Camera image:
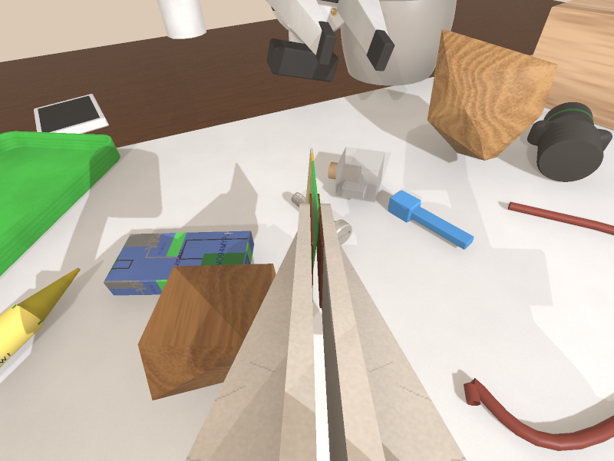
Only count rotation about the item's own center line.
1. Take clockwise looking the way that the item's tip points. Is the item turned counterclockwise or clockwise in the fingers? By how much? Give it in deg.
4° clockwise
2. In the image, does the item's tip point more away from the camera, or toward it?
Away
